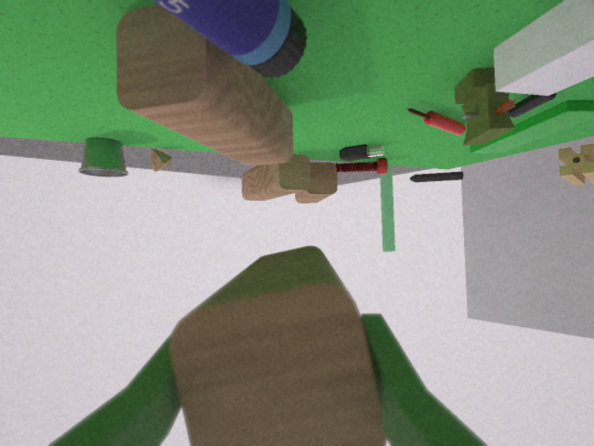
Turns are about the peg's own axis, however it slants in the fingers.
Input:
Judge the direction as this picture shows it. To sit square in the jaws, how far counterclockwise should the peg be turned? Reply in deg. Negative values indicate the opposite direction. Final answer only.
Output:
-12
